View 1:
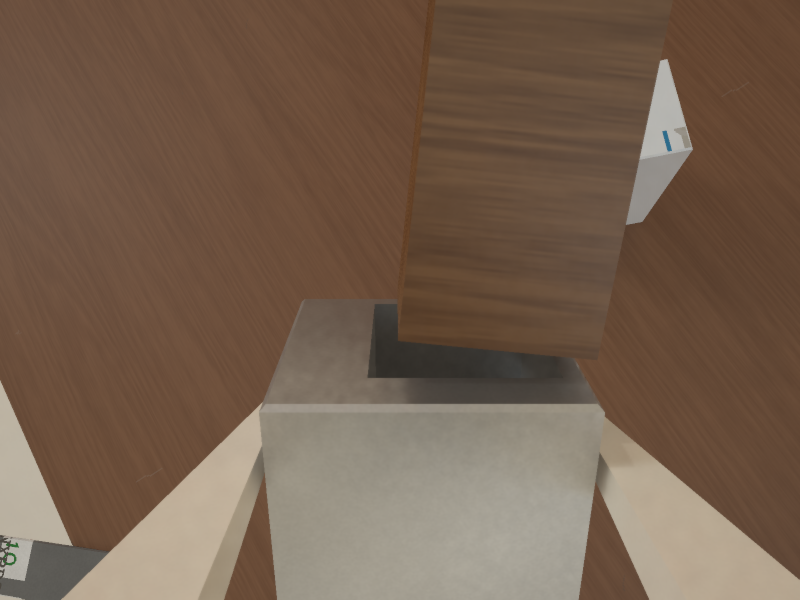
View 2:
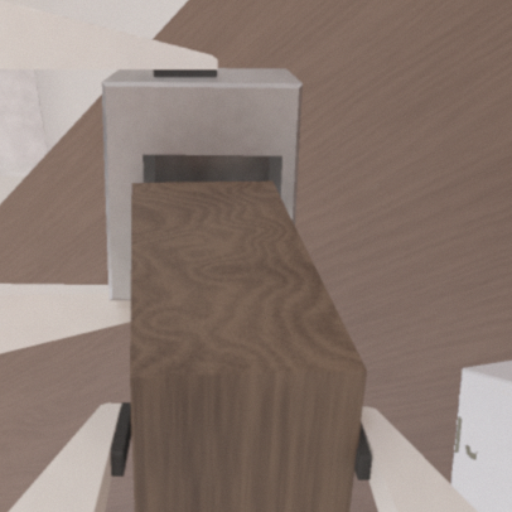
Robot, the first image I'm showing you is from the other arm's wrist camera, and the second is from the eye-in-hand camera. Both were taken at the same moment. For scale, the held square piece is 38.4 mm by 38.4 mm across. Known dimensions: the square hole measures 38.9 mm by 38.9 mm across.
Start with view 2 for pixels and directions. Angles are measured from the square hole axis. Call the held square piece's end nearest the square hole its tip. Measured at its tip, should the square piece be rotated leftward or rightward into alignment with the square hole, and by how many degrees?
Rightward, 5°
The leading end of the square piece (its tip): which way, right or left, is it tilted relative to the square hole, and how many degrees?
Left, 5°
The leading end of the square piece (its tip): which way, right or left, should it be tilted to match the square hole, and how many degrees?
Right, 5°
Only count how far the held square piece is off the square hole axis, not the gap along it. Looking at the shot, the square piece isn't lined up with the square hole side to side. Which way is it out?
Left
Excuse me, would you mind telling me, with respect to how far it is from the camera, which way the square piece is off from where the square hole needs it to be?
Too far from the camera
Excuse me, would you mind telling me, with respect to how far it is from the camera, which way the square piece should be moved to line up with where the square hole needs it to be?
Nearer the camera
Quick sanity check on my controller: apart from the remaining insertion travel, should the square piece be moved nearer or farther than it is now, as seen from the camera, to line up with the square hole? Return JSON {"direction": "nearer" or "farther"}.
{"direction": "nearer"}
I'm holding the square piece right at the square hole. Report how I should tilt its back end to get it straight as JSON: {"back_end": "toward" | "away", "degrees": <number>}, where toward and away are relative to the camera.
{"back_end": "toward", "degrees": 6}
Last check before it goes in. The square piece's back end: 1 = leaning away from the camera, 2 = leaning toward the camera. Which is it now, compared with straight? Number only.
1
